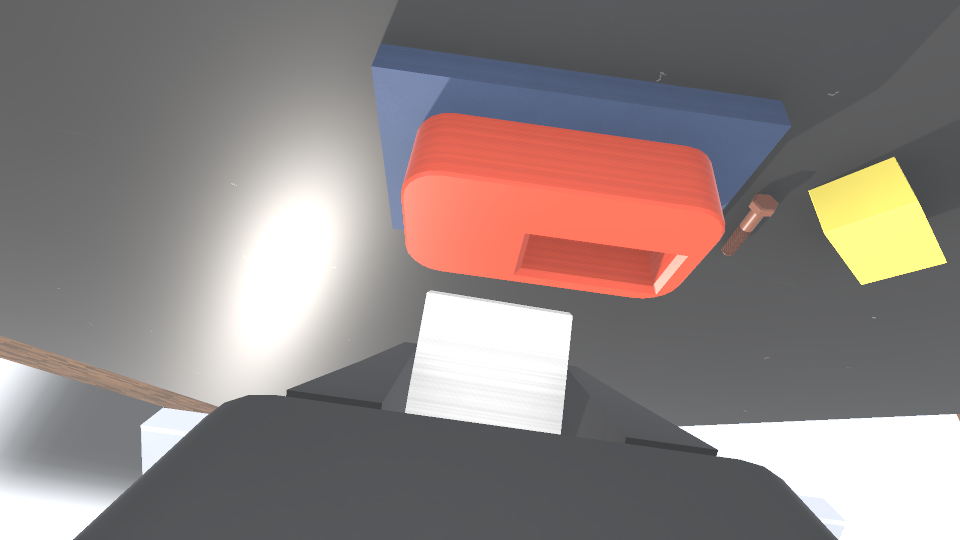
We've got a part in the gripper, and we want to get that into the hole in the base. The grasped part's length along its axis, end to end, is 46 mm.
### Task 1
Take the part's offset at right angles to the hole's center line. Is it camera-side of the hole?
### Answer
Yes.

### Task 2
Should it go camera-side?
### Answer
No.

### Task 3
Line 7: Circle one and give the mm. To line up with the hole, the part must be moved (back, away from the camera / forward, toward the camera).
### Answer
Back, away from the camera, 13 mm

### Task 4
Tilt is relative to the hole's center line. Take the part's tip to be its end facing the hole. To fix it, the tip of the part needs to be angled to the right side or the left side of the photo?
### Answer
It needs to be angled to the left side.

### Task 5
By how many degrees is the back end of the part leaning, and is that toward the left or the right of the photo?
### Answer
4°, toward the left.

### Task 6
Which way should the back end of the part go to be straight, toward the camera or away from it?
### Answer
Toward the camera, by 18°.

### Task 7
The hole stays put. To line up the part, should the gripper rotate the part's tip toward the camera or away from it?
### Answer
Rotate the tip 18° away from the camera.

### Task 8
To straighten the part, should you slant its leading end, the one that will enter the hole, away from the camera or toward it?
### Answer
away

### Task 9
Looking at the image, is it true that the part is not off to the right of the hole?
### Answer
Yes

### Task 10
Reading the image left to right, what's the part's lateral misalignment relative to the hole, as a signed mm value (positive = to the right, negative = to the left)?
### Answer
-29 mm

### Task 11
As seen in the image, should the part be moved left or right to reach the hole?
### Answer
Right
